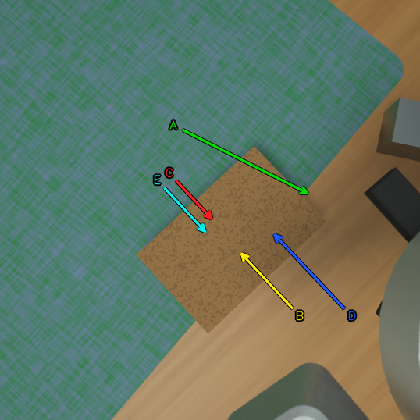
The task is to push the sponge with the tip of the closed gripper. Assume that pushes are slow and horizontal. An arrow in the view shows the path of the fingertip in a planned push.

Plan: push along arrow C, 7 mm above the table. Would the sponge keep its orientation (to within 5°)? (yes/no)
yes
